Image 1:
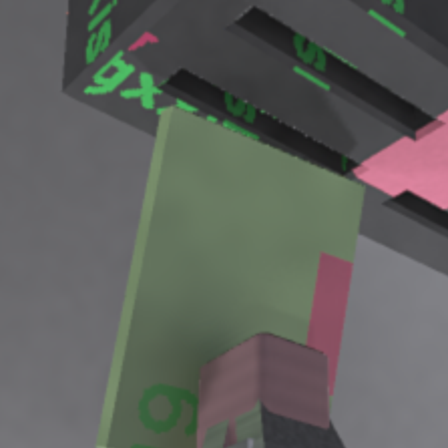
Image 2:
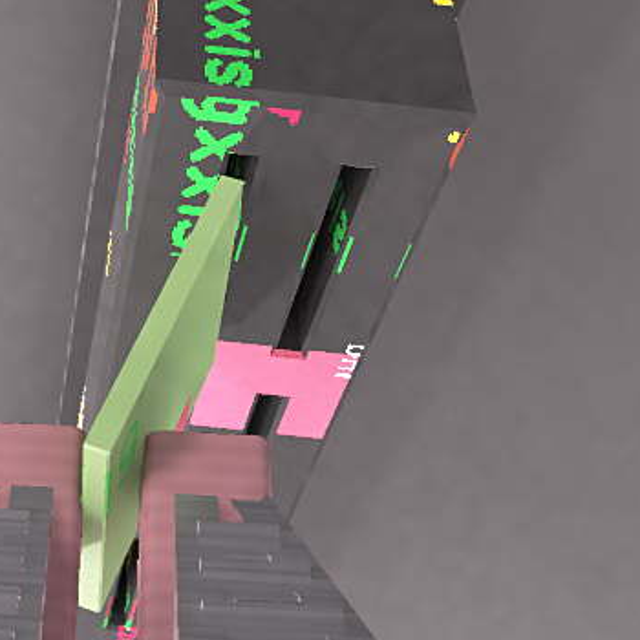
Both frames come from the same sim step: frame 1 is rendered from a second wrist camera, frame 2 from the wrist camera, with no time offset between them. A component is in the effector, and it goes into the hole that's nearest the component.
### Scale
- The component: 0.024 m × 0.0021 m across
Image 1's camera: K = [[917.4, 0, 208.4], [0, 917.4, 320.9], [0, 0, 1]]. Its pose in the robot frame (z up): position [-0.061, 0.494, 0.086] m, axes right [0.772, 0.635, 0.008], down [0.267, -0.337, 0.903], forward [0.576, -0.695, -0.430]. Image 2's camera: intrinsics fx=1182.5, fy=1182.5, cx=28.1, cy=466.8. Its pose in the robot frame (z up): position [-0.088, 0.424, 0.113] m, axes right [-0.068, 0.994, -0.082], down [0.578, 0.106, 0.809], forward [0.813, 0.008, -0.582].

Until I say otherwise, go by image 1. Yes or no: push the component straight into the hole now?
No. Tilt the component's rear end 12° right and 15° to the near side, pivoting on its leading end. Twist it 5° clockwise, as seen from its rear end. Then slide it straight in.
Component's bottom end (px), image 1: (269, 149)
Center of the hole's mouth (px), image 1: (269, 131)
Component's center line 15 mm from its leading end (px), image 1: (244, 294)
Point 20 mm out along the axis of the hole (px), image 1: (278, 309)
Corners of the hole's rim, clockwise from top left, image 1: (164, 87), (181, 72), (362, 169), (344, 180)
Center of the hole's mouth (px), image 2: (217, 259)
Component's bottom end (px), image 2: (217, 275)
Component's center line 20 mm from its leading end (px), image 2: (143, 429)
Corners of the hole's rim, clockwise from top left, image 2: (230, 157), (260, 160), (206, 345), (181, 342)
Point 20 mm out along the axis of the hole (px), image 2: (219, 423)
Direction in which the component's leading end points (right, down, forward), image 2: [0.40, -0.75, 0.53]
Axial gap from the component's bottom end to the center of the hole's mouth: 0.002 m
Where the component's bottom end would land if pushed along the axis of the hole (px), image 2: (217, 258)
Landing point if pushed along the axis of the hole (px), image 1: (268, 130)

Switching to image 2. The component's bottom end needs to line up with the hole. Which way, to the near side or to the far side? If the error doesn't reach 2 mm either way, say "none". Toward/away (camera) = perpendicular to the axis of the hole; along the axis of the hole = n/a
none

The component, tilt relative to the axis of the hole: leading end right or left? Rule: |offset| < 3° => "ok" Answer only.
Right

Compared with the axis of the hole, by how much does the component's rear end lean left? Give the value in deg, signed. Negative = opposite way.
19
